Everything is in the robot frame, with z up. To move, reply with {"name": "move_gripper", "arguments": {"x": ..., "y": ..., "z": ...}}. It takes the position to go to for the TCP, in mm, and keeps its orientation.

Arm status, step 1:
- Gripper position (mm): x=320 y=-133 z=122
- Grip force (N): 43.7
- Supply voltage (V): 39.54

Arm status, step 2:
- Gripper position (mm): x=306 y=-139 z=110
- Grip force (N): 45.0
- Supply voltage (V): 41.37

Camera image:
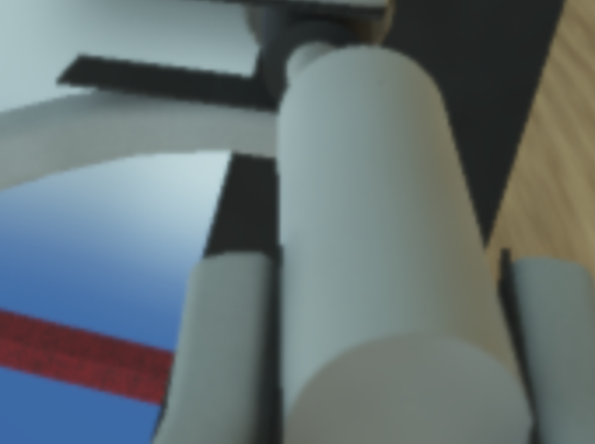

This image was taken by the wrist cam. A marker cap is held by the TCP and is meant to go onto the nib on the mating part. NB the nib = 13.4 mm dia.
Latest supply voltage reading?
41.37 V
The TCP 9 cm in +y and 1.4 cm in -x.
{"name": "move_gripper", "arguments": {"x": 292, "y": -49, "z": 110}}
